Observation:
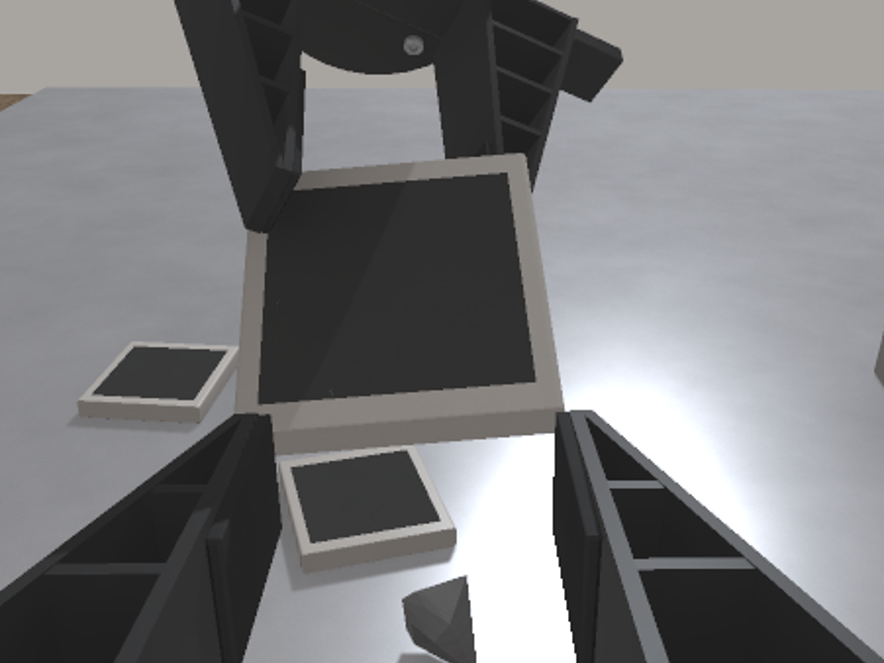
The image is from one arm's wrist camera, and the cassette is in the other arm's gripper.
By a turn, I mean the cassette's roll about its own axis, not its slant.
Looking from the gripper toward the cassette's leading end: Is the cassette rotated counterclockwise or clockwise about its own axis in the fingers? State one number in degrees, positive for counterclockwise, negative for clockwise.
-31
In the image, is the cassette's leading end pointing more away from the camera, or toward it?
Toward
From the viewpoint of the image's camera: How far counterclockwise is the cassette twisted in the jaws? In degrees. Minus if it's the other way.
31
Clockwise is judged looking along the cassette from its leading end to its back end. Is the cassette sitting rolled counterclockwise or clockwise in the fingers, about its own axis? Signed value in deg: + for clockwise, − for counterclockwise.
-31
